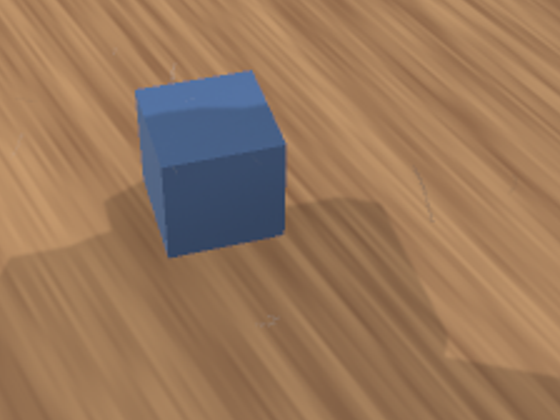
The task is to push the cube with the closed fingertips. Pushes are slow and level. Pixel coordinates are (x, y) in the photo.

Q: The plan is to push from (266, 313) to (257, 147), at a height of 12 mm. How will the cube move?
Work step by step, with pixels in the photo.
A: In the photo, it goes mostly up.
The center of mass is at (210, 163).
The push's line passes right of the center of mass.
Pushing up, right of the center of mass, turns it counterclockwise.
Answer: It slides, and turns counterclockwise by about 50° (seen from above).
